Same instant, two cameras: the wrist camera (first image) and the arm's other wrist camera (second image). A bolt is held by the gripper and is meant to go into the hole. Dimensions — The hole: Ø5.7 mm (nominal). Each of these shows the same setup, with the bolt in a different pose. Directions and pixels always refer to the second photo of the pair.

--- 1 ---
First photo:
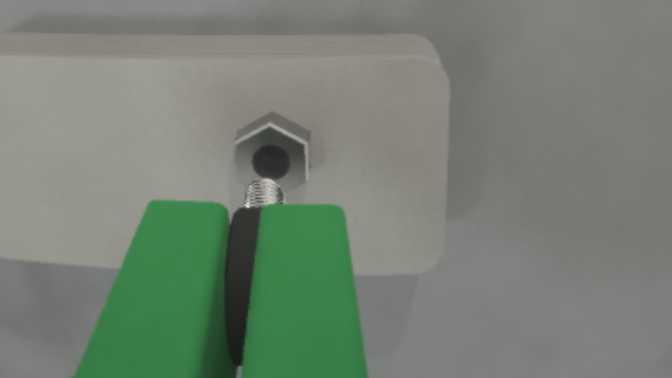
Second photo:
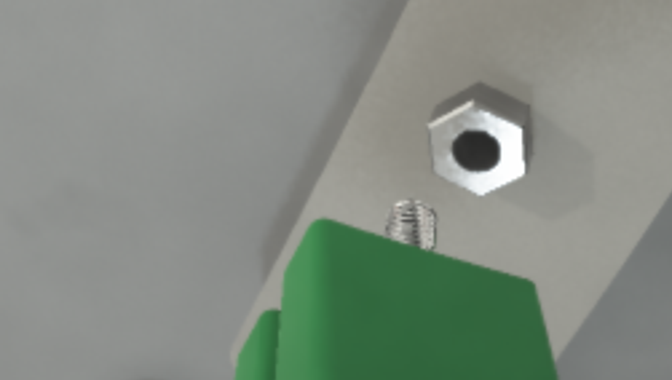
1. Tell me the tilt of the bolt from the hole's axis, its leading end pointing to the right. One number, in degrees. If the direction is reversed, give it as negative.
-8
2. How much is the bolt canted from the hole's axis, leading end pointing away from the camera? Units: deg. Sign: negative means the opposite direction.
-1
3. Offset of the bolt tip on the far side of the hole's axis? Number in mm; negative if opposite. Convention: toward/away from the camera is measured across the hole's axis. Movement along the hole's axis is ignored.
-1.6

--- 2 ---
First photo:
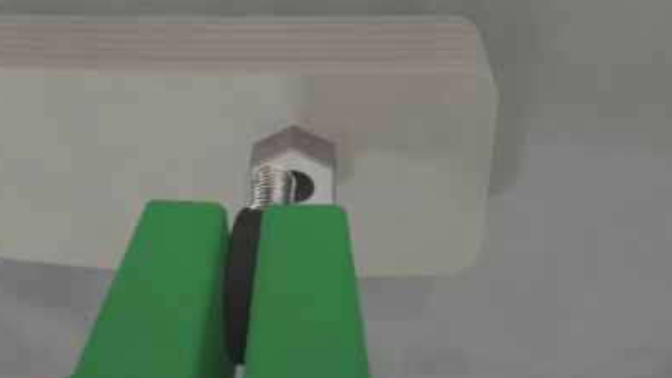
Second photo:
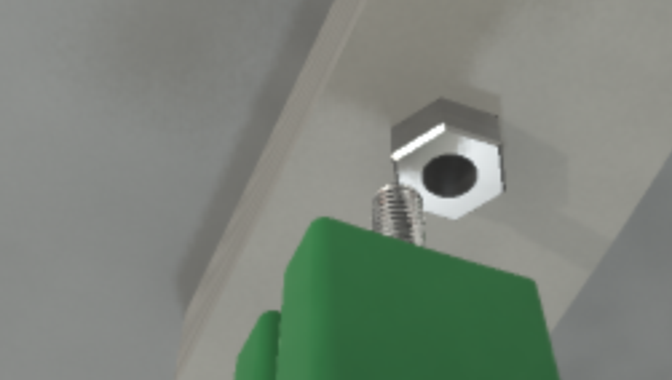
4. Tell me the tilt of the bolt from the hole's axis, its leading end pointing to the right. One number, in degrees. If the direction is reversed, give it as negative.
+2
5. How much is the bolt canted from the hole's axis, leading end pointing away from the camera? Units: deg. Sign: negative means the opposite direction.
-3
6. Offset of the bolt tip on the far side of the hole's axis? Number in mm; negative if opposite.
-0.8

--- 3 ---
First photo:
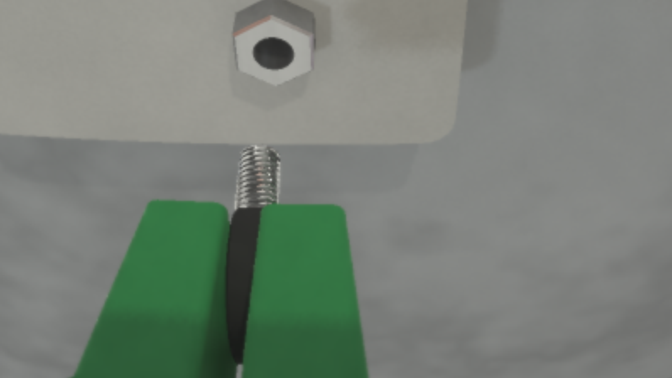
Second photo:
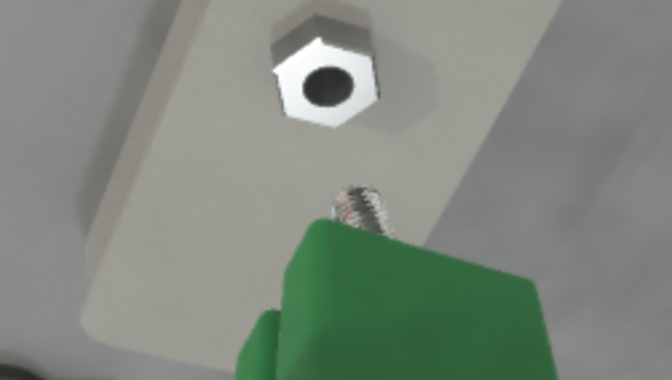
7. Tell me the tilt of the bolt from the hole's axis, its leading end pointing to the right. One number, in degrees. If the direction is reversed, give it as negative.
-4
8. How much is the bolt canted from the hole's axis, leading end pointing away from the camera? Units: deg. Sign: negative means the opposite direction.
-1
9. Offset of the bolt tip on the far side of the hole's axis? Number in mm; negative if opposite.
+0.8
